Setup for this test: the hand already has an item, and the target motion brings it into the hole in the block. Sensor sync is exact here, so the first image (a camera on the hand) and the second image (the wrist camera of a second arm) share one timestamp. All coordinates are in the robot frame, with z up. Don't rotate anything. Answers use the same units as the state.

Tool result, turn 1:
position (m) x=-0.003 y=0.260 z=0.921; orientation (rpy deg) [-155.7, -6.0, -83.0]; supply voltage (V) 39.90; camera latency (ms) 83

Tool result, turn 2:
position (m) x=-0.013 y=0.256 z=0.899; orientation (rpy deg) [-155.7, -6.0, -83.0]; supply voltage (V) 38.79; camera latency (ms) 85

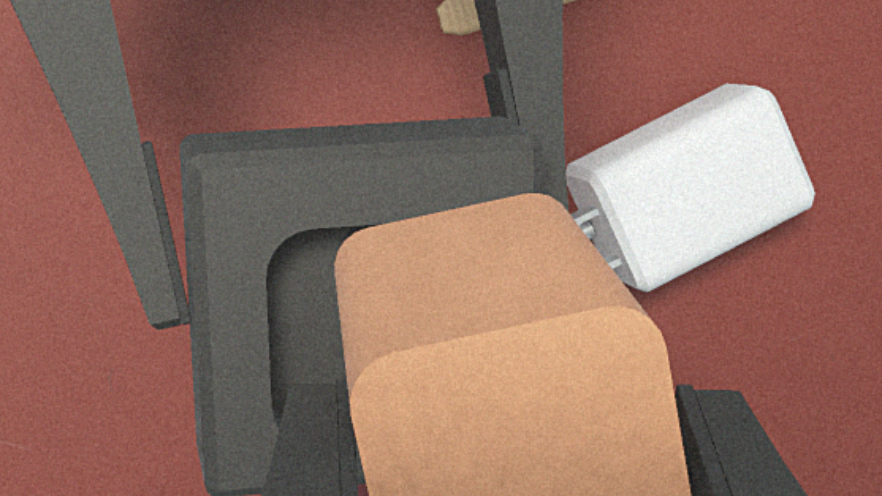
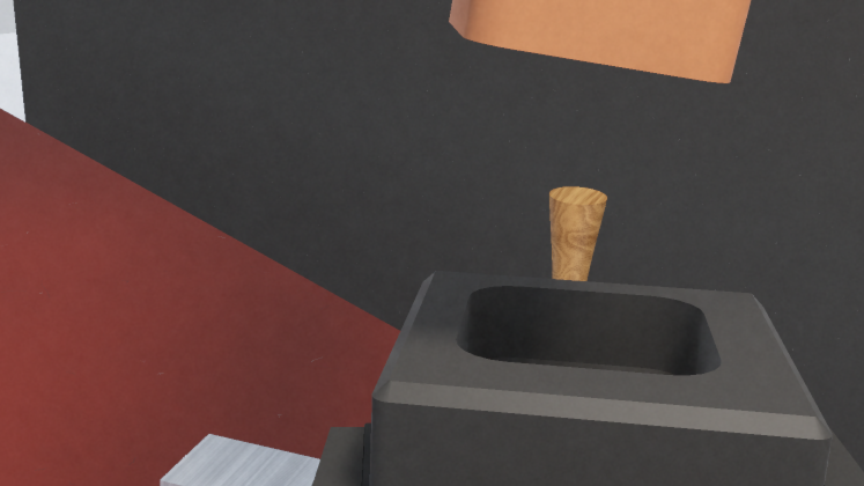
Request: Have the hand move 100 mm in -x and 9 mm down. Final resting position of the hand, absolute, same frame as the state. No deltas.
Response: x=-0.113 y=0.256 z=0.890
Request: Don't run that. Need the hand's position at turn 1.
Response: x=-0.003 y=0.260 z=0.921
